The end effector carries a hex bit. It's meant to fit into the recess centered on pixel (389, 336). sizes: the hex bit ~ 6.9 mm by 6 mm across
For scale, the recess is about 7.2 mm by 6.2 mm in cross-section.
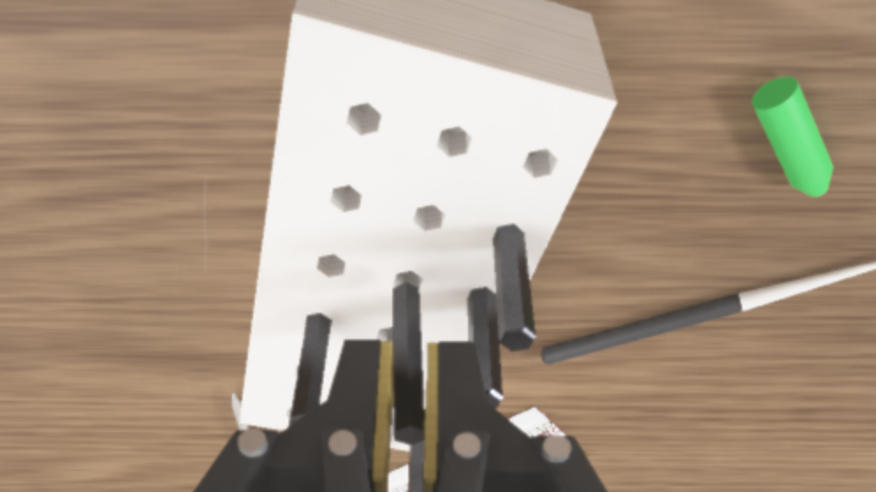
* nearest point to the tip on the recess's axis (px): (388, 355)
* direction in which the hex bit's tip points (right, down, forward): [-0.05, -0.74, 0.67]
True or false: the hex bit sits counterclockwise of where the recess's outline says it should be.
True.
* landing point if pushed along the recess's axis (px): (406, 273)
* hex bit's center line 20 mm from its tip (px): (407, 359)
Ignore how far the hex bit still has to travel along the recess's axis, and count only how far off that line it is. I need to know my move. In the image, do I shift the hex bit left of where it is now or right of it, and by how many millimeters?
Left of it, 3 mm
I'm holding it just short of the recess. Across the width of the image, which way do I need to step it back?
To the left.
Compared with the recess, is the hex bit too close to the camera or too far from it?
Too close
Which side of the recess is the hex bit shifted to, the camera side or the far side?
The camera side, 21 mm.
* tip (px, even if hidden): (405, 292)
